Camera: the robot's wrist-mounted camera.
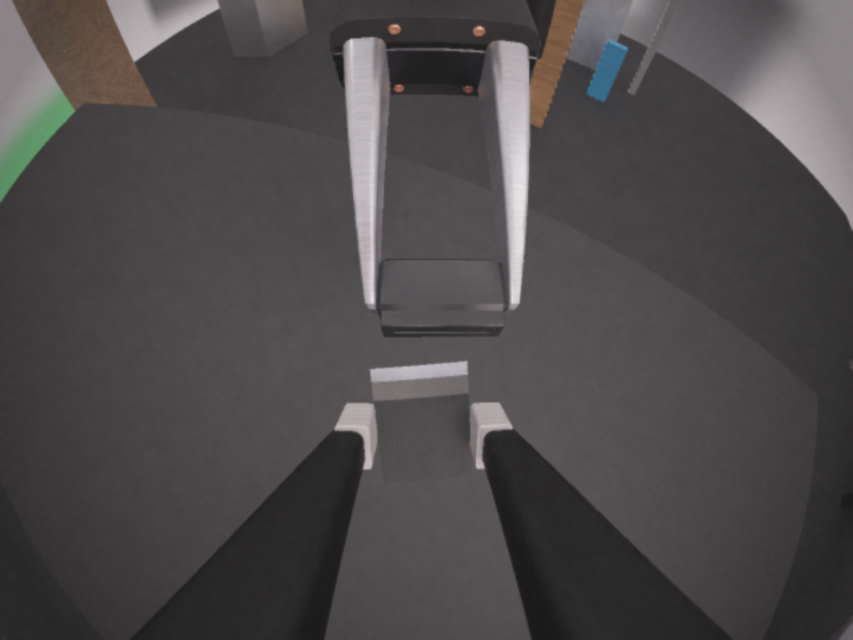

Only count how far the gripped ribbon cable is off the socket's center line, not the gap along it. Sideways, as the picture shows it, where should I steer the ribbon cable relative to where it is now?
Further right
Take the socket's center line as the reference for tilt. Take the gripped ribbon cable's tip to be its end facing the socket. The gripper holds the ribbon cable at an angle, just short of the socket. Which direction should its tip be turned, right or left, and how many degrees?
Right, 3 degrees
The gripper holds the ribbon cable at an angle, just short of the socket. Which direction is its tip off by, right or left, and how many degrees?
Left, 3 degrees
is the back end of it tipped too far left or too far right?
right
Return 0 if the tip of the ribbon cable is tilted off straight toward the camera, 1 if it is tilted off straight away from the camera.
0
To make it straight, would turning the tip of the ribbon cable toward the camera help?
No
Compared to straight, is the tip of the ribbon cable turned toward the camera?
Yes
